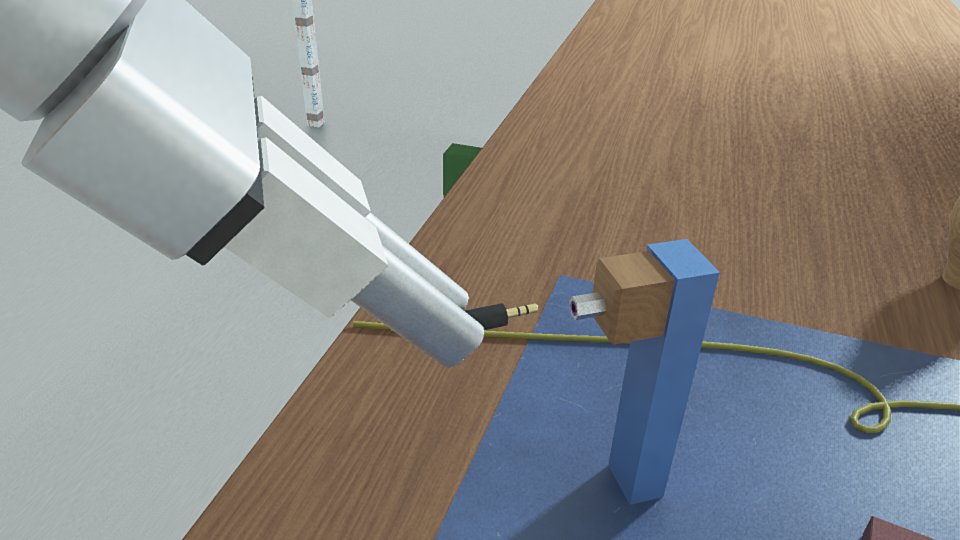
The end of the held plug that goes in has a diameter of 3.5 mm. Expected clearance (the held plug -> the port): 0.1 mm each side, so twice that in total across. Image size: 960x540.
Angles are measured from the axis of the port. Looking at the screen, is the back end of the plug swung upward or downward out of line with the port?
downward
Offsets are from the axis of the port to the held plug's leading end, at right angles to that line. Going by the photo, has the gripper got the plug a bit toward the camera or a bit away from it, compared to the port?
A bit away from the camera, 4 mm.
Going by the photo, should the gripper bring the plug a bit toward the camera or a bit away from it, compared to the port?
A bit toward the camera, 4 mm.
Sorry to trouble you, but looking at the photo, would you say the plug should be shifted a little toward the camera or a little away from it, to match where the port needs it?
toward
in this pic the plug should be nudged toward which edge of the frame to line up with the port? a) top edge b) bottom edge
b
